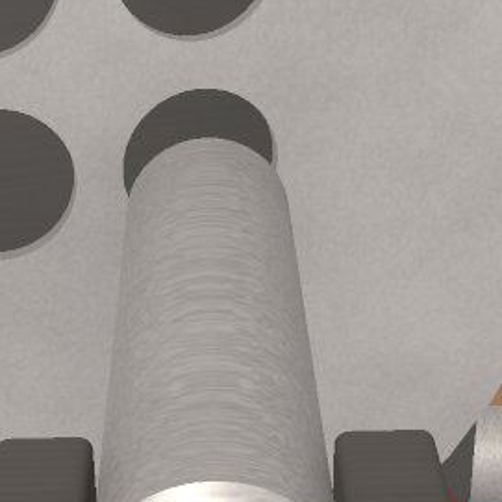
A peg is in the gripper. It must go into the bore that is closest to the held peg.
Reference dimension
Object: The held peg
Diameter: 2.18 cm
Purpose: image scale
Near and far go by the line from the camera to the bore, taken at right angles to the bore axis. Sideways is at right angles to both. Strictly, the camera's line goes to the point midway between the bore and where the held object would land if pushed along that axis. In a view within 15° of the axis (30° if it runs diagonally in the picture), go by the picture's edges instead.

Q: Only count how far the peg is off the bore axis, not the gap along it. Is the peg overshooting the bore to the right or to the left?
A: left
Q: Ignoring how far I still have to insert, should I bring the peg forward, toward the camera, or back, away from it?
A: I should bring it forward.
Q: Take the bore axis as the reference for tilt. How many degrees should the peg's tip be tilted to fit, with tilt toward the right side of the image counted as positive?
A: -9.8°
